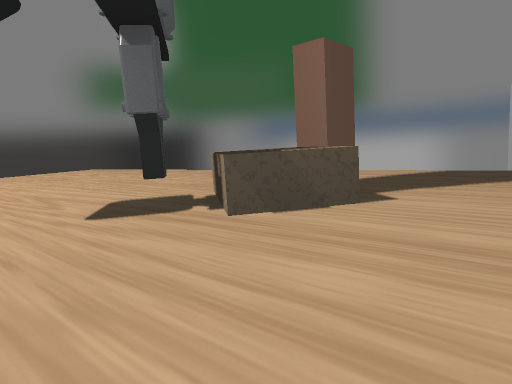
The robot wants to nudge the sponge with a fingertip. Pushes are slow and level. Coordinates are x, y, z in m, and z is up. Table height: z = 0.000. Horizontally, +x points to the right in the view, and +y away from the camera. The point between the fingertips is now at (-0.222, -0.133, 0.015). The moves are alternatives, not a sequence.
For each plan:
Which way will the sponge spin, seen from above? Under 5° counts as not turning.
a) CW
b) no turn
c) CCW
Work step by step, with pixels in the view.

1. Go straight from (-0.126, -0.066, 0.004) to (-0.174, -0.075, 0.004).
Center of mass: (270, 172)
Path: (322, 175) to (252, 181)
Looking along the push, its line passes 0.043 m right of the center of mass.
Pushing on the right turns it counterclockwise.
Answer: c

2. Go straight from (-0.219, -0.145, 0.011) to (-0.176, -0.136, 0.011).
Center of mass: (270, 172)
Path: (155, 188) to (248, 180)
Looking along the push, its line passes 0.018 m right of the center of mass.
Pushing on the right turns it counterclockwise.
Answer: c
